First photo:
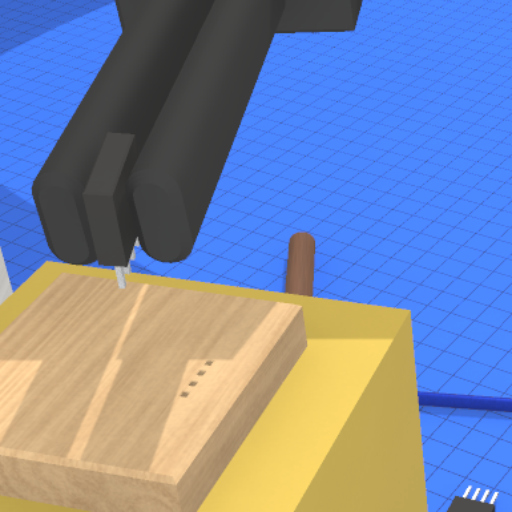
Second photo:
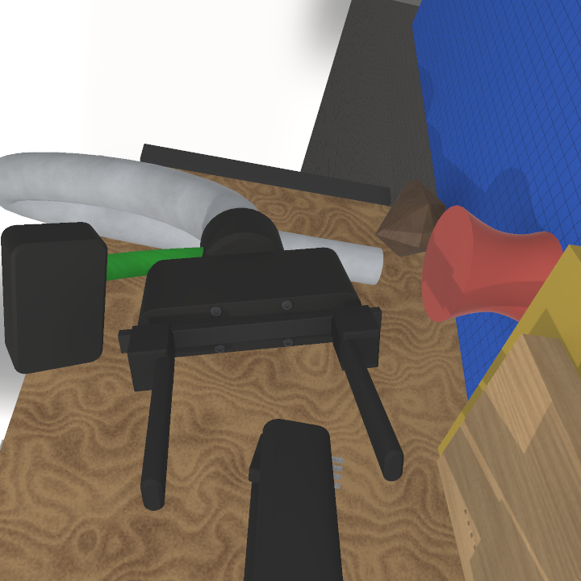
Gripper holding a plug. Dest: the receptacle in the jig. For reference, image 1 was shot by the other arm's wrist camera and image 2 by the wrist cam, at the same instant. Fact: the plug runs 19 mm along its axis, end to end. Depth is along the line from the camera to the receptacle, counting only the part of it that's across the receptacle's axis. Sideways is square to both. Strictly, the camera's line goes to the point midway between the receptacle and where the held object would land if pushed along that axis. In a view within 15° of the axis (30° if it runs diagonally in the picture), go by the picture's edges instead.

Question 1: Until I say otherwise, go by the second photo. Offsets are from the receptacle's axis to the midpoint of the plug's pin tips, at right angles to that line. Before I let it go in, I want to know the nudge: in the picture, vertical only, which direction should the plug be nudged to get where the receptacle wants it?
Down
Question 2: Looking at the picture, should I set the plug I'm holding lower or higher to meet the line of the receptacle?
lower
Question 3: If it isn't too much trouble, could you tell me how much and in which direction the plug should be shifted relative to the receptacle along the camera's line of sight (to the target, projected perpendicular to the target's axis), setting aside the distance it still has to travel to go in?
4.4 mm toward the camera
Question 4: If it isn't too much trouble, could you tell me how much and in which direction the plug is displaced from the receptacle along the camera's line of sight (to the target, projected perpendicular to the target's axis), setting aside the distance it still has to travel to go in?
4.4 mm away from the camera
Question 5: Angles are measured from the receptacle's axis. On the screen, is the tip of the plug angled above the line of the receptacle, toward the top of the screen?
No
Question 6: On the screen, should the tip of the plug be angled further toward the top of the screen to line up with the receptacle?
Yes
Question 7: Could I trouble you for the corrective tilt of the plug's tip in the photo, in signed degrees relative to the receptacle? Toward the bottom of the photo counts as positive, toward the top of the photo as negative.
-5°
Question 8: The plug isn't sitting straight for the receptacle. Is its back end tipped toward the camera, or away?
Away
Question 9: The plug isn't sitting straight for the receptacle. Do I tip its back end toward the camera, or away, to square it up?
Toward
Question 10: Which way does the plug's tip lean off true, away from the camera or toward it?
Toward
